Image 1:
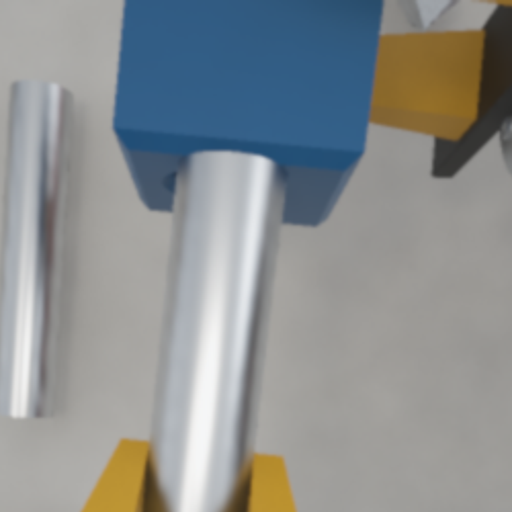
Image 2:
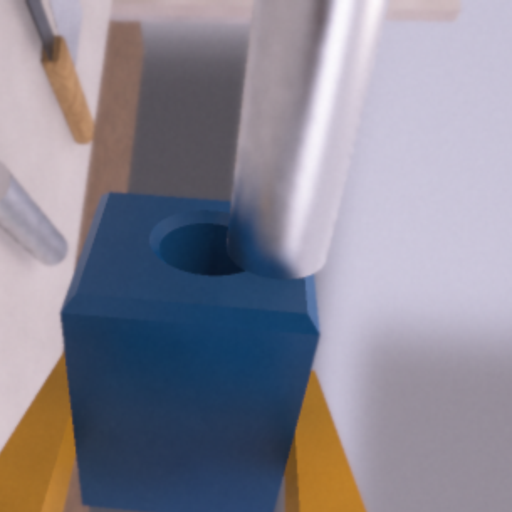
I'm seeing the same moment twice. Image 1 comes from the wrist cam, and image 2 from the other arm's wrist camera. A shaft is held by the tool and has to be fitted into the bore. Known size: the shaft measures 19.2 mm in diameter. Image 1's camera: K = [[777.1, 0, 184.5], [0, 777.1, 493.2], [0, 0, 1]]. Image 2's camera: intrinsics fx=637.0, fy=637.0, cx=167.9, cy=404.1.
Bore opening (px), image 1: (223, 189)
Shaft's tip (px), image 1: (232, 170)
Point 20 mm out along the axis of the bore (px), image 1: (211, 296)
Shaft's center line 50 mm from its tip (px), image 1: (200, 455)
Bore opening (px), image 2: (209, 240)
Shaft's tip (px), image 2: (276, 250)
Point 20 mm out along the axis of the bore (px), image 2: (219, 138)
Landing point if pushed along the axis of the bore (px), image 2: (276, 250)
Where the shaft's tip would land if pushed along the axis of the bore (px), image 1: (232, 169)
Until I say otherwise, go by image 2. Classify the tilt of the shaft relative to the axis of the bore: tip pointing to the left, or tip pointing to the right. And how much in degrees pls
0°
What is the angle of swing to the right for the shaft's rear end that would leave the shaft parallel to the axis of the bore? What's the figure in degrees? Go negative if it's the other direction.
0
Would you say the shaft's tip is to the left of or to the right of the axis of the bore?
Right
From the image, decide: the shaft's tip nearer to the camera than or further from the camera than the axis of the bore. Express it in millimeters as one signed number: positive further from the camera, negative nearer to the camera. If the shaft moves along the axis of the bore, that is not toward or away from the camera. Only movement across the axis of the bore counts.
-0.9
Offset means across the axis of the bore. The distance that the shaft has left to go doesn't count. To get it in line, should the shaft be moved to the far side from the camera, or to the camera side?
To the far side from the camera, 0.9 mm.
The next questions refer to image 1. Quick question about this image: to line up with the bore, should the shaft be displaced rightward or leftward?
It should be displaced leftward.
